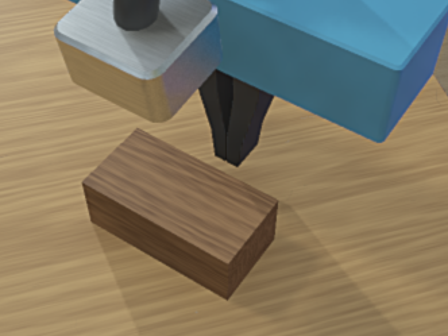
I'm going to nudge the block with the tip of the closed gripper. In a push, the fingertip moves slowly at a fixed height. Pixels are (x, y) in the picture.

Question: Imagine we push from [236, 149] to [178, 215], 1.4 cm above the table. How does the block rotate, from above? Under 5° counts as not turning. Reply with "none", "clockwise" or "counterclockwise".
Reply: none
